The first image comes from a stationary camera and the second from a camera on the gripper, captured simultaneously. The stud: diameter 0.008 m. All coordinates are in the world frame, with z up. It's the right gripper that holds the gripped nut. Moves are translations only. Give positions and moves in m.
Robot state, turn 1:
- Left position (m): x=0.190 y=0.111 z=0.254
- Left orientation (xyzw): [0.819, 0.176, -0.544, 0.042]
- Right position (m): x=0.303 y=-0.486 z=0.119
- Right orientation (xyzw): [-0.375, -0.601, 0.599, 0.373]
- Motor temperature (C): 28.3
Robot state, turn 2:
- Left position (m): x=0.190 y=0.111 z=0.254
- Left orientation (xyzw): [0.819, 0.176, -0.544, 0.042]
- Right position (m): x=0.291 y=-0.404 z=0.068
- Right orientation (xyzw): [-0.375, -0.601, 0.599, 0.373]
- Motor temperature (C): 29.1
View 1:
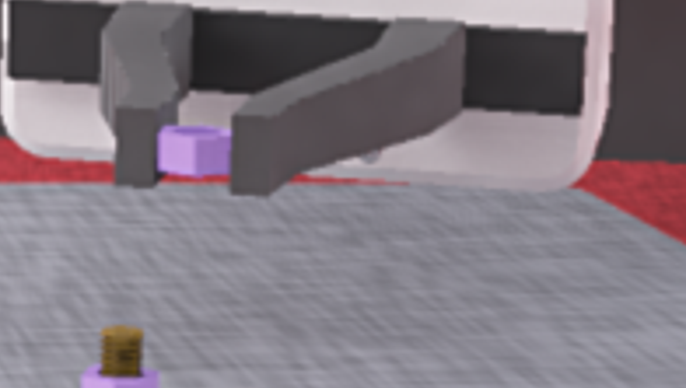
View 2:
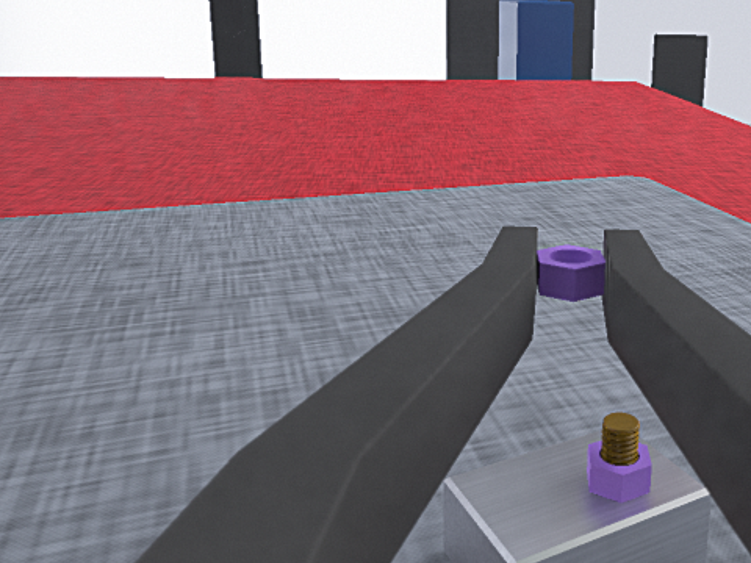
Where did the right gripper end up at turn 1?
x=0.303 y=-0.486 z=0.119

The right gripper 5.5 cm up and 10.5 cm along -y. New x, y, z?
x=0.291 y=-0.509 z=0.123

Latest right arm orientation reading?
[-0.375, -0.601, 0.599, 0.373]
